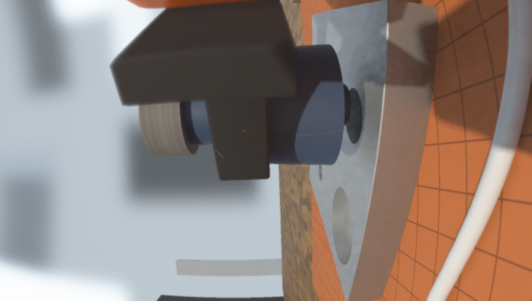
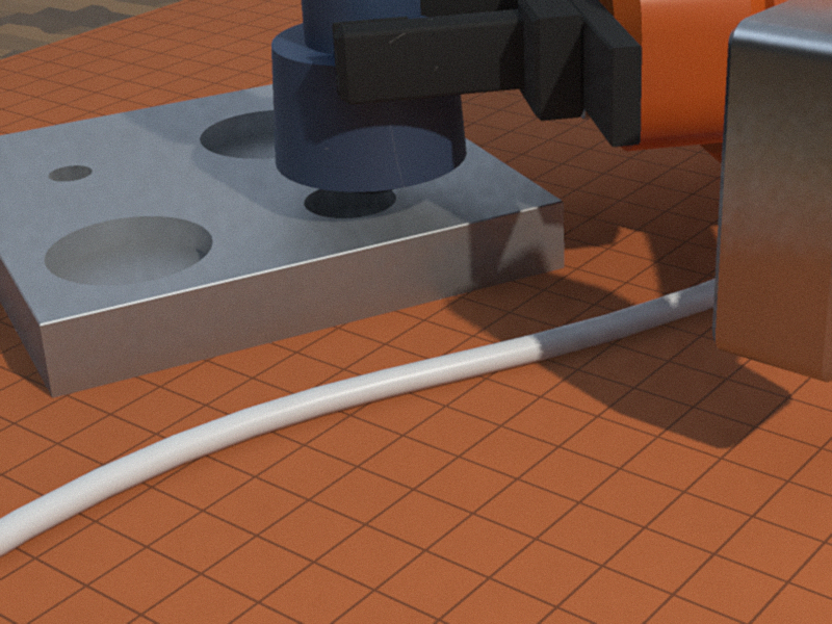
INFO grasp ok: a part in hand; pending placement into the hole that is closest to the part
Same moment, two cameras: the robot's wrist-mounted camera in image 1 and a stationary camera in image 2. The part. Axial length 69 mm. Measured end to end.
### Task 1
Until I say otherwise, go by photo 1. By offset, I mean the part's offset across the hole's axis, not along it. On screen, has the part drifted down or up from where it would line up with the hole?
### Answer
Up

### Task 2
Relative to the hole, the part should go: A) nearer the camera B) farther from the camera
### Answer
B

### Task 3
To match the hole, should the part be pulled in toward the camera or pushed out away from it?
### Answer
Pushed out

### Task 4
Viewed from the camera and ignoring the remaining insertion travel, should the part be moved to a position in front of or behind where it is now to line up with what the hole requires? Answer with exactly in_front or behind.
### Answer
behind
